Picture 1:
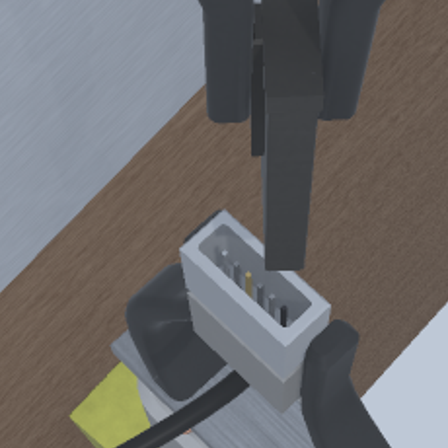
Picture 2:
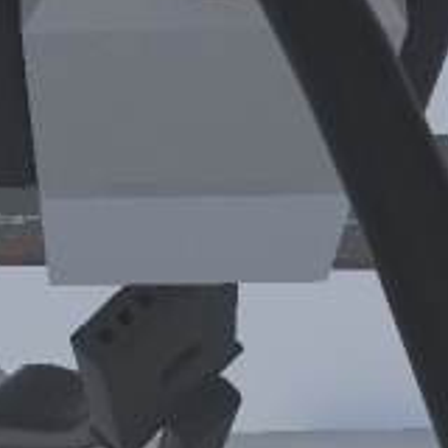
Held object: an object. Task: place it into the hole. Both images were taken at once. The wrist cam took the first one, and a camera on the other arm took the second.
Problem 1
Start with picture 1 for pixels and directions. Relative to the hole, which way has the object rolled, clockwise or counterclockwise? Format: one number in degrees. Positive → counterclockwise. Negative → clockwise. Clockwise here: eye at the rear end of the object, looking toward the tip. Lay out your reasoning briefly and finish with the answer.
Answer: Across its tip, its midline runs from [262, 213] to [301, 212]
Matched to the hole, that would run from [268, 224] to [295, 201]
So it's rolled about 43° clockwise
Answer: -43

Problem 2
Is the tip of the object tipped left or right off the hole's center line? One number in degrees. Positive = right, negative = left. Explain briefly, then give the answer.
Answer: Tip at [282, 213]
20 mm back along its center line: [287, 94]
If it were straight, that would be at [285, 111]
The difference has a component of 1.7 px right
At about 9.3 px/mm, that's 1.7 / 9.3 = 0.2 mm
Its rear end leans asin(0.2 / 20) = 1° that way, so its tip points left
Answer: -1

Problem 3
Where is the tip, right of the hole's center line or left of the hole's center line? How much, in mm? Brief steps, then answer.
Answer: Tip at [282, 213], hole at [254, 275]
Gap along the axis ≈ 15.2 mm
Pushed straight in, it lands at [280, 269]
Its miss has a component of 25.9 px right
Scale that way ≈ 6.88 px/mm
Offset = 25.9 / 6.88 = 3.8 mm
Answer: Right, 3.8 mm

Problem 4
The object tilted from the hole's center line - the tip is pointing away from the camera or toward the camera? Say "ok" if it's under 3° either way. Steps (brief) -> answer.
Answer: Tip at [282, 213]
20 mm back along its center line: [287, 94]
If it were straight, that would be at [285, 111]
The difference has a component of 18.0 px away from the camera
At about 8.0 px/mm, that's 18.0 / 8.0 = 2.2 mm
Its rear end leans asin(2.2 / 20) = 6° that way, so its tip points toward the camera
Answer: Toward
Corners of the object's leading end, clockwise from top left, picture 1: [260, 157], [298, 156], [304, 271], [264, 272]
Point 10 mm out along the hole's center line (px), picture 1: [253, 239]
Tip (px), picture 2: [154, 289]
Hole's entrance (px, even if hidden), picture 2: [186, 234]
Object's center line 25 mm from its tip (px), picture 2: [164, 380]
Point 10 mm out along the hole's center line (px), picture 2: [180, 294]
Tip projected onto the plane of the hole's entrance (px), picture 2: [159, 198]
